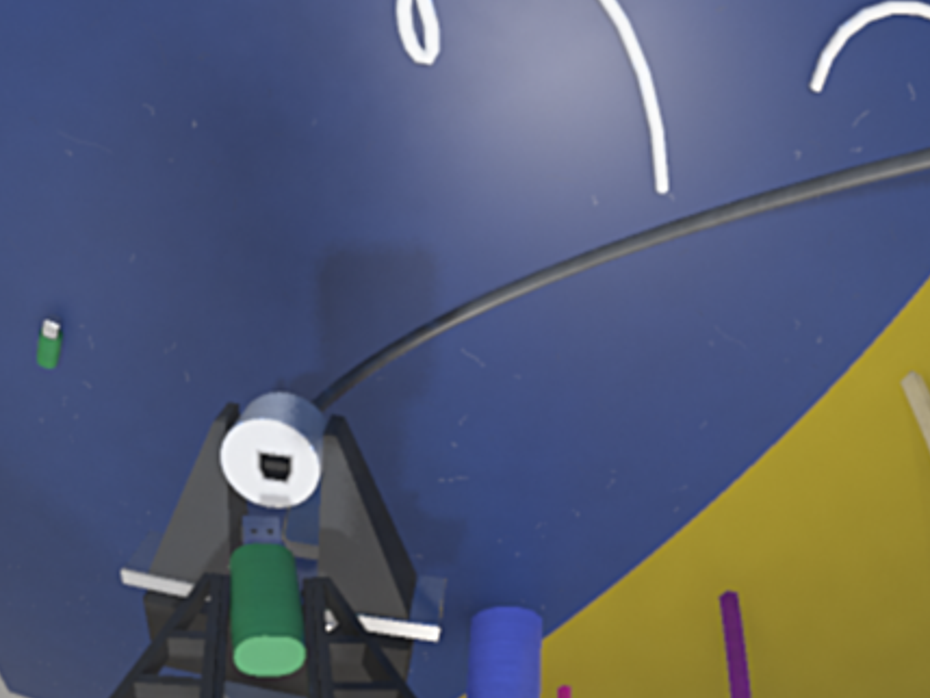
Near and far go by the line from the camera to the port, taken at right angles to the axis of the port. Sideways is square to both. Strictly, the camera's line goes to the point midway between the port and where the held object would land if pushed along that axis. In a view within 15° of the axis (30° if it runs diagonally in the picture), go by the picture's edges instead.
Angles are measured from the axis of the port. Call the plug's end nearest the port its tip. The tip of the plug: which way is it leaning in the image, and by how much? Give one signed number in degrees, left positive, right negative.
19°

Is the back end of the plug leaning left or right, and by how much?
Right, 19°

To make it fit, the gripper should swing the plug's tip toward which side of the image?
Right

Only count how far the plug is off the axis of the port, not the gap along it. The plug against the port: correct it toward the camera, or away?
away

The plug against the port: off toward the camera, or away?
toward the camera

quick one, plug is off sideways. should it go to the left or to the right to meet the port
to the left

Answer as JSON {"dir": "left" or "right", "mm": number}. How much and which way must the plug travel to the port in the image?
{"dir": "left", "mm": 3.6}
